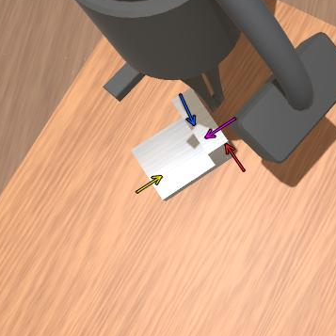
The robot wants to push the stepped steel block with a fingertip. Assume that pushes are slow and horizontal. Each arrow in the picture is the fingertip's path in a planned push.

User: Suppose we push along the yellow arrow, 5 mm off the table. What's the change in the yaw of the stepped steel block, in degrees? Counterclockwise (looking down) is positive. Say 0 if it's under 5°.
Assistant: 0
